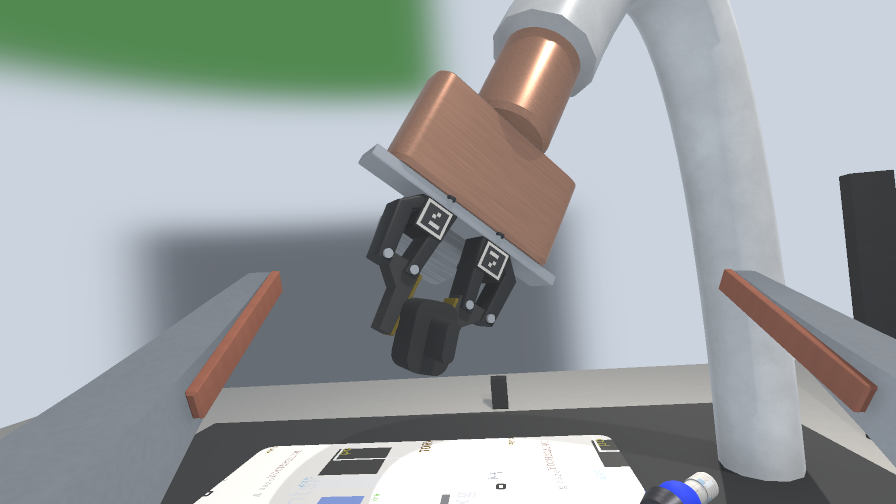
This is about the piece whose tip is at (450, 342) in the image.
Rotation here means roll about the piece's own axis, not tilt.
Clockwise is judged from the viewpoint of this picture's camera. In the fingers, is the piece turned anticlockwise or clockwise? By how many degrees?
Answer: Anticlockwise, 17°
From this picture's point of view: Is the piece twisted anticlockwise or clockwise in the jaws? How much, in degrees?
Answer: Anticlockwise, 17°
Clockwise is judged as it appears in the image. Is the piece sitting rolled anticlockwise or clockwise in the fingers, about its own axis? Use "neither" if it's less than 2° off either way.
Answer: Anticlockwise
